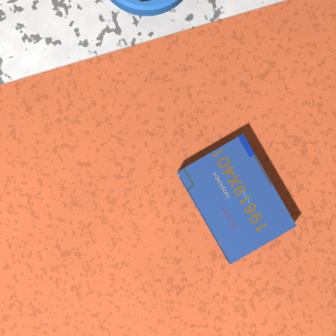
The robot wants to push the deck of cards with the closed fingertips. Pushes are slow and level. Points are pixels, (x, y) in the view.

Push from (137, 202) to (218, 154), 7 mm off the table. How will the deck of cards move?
It slides, and turns clockwise by about 40° (seen from above).
